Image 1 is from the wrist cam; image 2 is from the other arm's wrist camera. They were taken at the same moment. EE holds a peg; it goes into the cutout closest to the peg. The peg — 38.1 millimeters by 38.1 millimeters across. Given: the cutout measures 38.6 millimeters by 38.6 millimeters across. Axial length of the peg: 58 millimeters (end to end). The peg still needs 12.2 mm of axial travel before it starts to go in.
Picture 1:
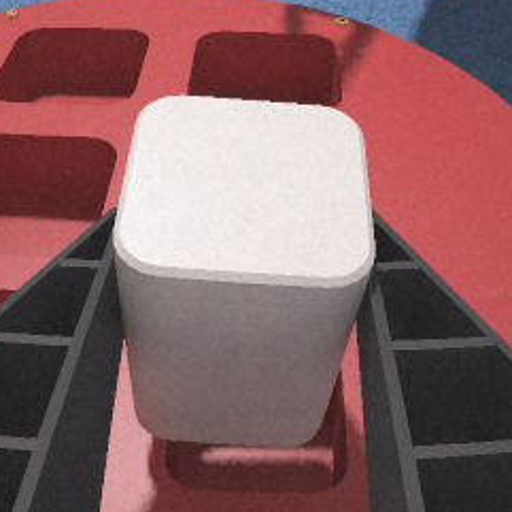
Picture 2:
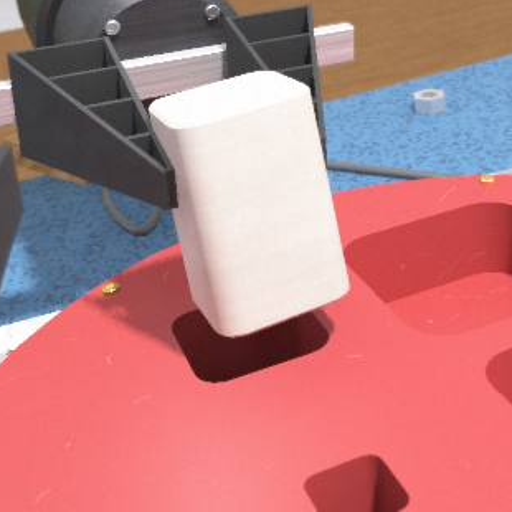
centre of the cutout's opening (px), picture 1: (257, 415)
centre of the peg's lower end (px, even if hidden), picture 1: (230, 364)
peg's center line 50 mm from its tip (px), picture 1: (244, 211)
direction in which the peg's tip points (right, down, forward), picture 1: [-0.09, 0.75, 0.65]
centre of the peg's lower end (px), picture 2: (269, 294)
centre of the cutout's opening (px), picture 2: (248, 331)
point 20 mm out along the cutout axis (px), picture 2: (240, 267)
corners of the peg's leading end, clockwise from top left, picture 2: (191, 293), (305, 253), (353, 295), (227, 342)
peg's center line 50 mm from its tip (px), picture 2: (232, 123)
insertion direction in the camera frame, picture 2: [0.10, 0.96, 0.25]
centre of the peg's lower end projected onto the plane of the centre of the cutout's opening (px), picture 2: (274, 333)
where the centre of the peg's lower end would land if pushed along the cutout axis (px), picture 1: (231, 396)

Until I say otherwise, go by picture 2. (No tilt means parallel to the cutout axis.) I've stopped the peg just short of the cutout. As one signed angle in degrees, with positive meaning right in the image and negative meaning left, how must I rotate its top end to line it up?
5°

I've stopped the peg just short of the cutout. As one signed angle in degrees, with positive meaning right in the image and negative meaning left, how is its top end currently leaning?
-5°

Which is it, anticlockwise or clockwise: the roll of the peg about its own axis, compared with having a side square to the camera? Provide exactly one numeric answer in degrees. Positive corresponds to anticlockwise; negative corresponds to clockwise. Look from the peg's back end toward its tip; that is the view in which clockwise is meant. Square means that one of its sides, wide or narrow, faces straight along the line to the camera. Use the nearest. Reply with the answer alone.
14

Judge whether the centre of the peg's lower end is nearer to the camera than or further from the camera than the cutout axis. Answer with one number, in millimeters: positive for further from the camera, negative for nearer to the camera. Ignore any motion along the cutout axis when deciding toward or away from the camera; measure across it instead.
-3.1

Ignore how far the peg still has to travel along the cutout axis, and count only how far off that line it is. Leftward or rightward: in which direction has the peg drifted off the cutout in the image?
Rightward

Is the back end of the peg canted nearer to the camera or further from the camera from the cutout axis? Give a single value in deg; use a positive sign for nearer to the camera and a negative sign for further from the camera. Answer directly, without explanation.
-6

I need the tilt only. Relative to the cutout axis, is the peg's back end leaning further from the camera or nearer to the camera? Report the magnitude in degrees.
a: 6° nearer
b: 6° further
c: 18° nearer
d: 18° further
b
